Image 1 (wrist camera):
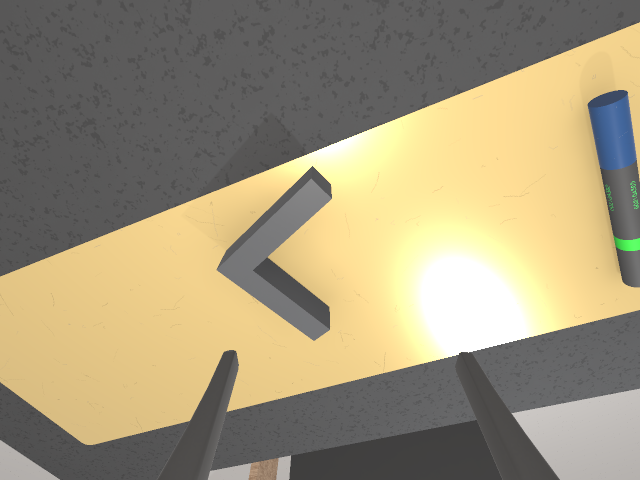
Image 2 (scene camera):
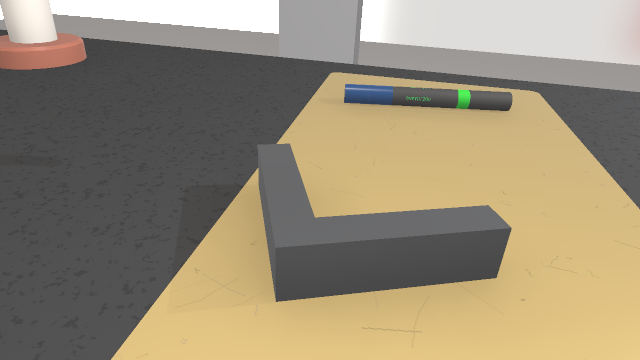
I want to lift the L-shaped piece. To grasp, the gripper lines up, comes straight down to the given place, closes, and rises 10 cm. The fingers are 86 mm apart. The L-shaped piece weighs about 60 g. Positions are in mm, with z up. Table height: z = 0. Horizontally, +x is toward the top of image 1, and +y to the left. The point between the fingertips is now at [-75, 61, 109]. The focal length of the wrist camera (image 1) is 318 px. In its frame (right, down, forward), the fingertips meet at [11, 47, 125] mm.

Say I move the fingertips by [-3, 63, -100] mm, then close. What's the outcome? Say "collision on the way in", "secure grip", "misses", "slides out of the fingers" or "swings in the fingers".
secure grip
